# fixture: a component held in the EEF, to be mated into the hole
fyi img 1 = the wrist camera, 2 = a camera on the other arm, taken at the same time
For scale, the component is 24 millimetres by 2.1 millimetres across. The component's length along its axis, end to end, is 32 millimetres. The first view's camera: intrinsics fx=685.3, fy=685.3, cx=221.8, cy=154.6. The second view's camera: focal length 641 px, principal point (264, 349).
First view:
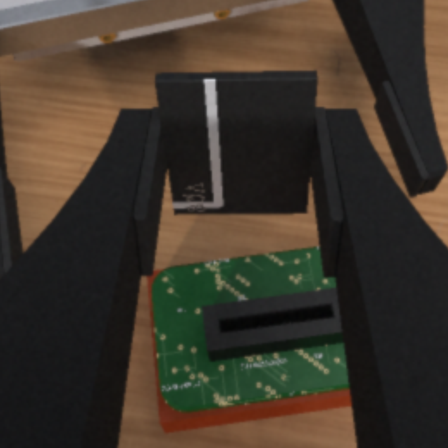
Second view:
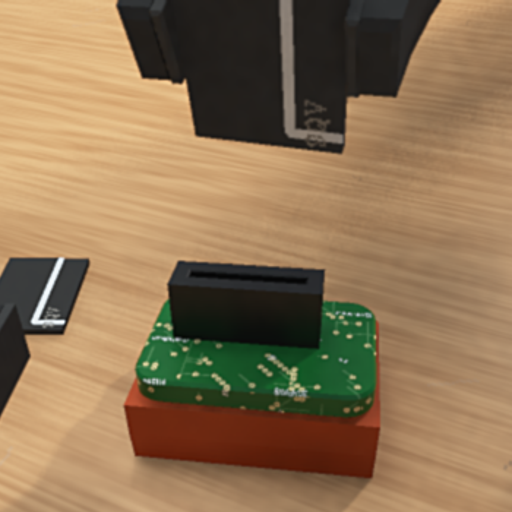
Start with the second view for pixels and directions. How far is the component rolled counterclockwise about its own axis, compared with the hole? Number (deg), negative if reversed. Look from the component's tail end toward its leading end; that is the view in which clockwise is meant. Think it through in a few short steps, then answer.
Across its leading end, its midline runs from (197, 133) to (343, 151)
Matched to the hole, that would run from (194, 140) to (344, 144)
So it's rolled about 8° clockwise
Answer: -8
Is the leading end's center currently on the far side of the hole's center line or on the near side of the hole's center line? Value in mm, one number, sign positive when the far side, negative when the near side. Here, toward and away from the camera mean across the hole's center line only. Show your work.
The second view: leading end at (268, 142), hole at (247, 276)
The first view: leading end at (240, 210), hole at (276, 318)
Let g be the gap along the axis, d the offset away from the second view's camera, and s the offset to the right in the second view
s ≈ 4.2 mm
In the second view it looks 21.1 mm out along the axis: 0.85 g + 0.52 d - 0.01 s = 21.1
In the first view it looks 17.1 mm out along the axis: 0.23 g - 0.84 d - 0.49 s = 17.1
Solving: g = 33.3 mm, d = -13.7 mm
Answer: -13.7
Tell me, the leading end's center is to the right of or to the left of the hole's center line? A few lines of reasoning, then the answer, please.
Leading end at (268, 142), hole at (247, 276)
Gap along the axis ≈ 33.1 mm
Pushed straight in, it lands at (268, 313)
Its miss has a component of 21.0 px right
Scale that way ≈ 5.04 px/mm
Offset = 21.0 / 5.04 = 4.2 mm
Answer: right
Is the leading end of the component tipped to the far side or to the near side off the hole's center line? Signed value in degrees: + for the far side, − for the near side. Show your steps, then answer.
If it were straight, the component would be seen about 70° from end-on
It's seen about 54° from end-on
Its tail end leans 70 - 54 = 16° to the near side, so its leading end points to the far side
Answer: 16
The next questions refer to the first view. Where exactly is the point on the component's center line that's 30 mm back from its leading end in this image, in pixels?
(236, 85)
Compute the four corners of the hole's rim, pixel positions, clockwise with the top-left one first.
(219, 319), (331, 304), (333, 316), (221, 332)
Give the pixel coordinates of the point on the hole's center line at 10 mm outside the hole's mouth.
(278, 306)
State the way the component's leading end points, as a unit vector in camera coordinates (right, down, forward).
[0.04, 0.68, 0.73]
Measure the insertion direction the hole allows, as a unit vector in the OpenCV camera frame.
[0.02, 0.44, 0.90]
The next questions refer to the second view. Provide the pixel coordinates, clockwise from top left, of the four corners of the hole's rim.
(190, 269), (307, 277), (306, 283), (187, 276)
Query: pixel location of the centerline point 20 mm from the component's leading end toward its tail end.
(260, 15)
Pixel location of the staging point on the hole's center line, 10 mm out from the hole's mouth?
(246, 233)
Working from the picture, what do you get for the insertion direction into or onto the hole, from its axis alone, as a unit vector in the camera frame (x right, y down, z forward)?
[0.00, 0.79, 0.61]
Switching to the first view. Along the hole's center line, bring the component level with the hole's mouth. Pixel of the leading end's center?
(240, 265)
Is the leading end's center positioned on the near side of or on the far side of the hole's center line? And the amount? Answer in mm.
far side, 11.0 mm
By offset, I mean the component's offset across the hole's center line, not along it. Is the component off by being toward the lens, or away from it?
Away from the lens, 11.0 mm.
